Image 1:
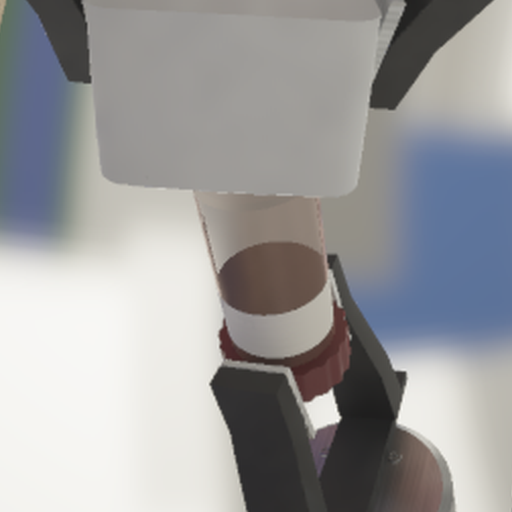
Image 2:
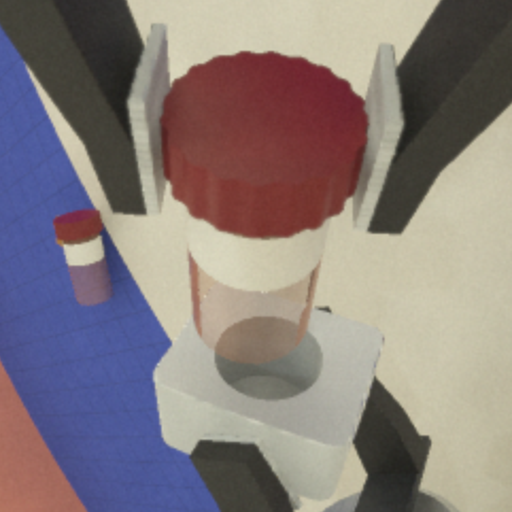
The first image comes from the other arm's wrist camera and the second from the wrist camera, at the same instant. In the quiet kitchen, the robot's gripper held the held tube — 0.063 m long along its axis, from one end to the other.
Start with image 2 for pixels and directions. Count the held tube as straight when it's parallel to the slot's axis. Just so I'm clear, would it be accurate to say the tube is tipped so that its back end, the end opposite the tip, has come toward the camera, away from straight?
Yes
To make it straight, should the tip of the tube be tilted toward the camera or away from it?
The tip should be tilted 11° toward the camera.
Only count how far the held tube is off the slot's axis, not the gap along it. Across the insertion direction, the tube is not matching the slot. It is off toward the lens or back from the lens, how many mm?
Toward the lens, 2 mm.
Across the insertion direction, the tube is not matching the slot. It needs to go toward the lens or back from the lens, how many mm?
Back from the lens, 2 mm.
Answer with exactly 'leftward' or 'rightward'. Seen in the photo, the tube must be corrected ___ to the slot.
rightward
